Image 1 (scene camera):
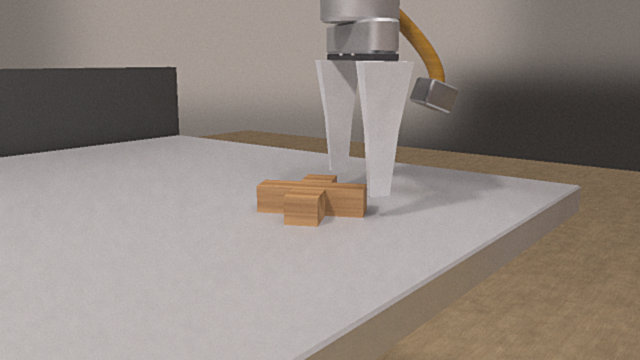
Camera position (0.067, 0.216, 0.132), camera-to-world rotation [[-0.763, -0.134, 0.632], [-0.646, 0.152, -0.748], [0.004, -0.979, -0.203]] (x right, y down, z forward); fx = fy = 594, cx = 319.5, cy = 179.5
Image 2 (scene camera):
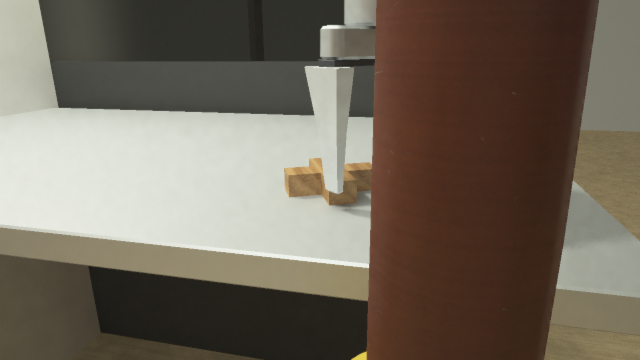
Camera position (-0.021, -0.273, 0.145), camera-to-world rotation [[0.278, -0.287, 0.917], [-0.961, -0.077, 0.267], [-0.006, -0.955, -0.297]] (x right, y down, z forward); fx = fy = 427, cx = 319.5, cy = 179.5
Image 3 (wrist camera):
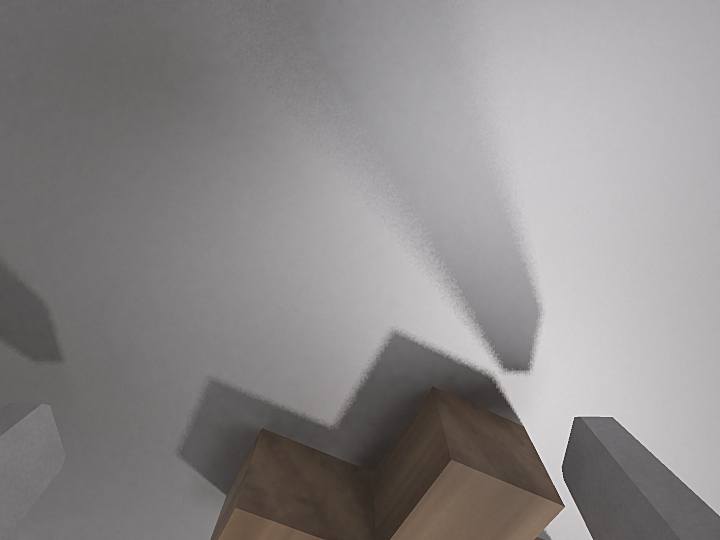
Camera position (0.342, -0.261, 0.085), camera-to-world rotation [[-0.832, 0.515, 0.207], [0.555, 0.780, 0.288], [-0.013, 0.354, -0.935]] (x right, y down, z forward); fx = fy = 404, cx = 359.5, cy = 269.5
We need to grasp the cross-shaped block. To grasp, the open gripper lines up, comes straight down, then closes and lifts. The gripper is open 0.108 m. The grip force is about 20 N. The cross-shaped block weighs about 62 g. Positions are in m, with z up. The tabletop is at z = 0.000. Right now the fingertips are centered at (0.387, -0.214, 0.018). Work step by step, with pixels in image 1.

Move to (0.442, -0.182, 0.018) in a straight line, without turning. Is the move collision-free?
Path of the gripper's tip: (356, 183) to (289, 180)
Height above the table: 0.018 m to 0.018 m
After 0.004 m, a finger hits the cross-shaped block at (363, 190).
Answer: No
